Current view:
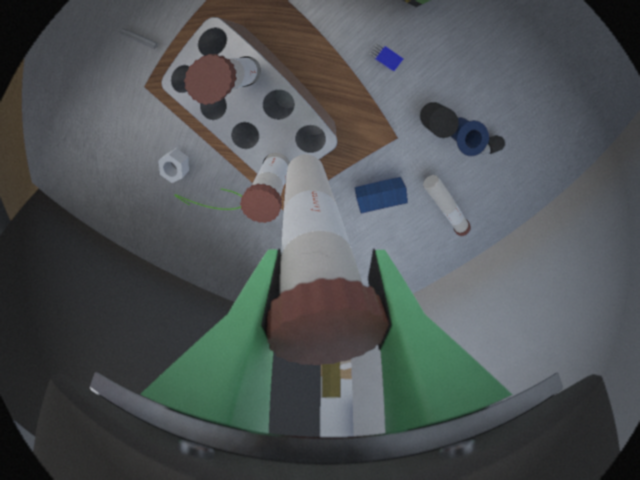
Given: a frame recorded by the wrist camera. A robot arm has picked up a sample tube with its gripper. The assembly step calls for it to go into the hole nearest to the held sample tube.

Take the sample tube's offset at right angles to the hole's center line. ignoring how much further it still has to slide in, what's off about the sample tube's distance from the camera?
it's too far
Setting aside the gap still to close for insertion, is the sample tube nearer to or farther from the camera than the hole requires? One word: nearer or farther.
farther
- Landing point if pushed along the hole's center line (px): [310, 142]
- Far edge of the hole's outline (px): [307, 152]
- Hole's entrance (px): [310, 139]
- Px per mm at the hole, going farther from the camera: 1.0
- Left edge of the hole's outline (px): [295, 136]
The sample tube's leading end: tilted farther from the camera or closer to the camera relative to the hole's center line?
Farther
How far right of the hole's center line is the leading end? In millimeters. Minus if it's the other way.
0.6
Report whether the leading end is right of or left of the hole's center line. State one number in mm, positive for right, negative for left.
0.6
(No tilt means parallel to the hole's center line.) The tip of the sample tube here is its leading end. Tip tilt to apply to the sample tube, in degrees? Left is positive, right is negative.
-5.5°
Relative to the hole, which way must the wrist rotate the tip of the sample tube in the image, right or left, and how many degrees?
Right, 5.5 degrees
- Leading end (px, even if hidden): [305, 171]
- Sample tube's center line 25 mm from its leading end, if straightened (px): [301, 190]
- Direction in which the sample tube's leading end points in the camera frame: [-0.13, -0.63, 0.77]
